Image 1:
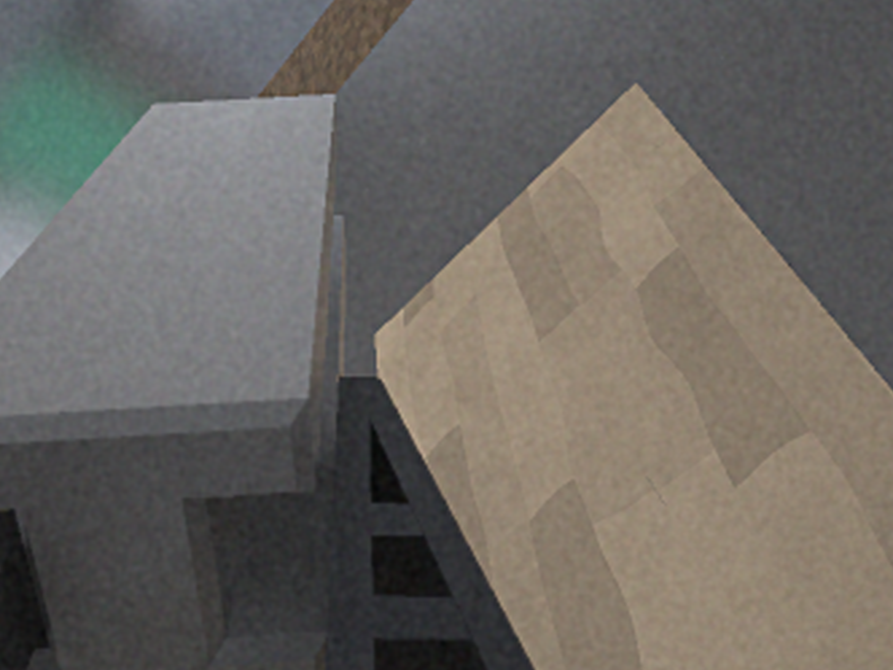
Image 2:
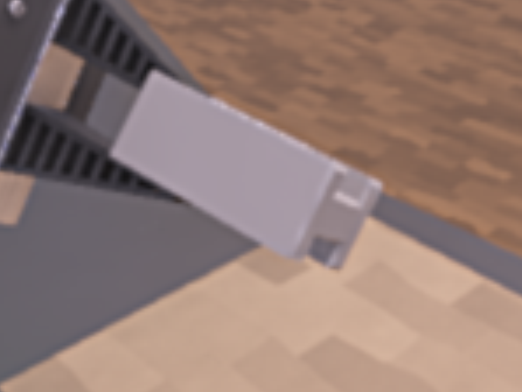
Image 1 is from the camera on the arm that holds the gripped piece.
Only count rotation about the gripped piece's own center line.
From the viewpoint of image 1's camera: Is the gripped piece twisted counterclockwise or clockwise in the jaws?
Counterclockwise
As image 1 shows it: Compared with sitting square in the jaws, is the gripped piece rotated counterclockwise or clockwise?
Counterclockwise
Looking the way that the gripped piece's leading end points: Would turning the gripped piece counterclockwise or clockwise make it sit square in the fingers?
Clockwise
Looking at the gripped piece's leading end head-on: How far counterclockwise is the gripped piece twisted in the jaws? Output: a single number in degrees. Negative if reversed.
-5
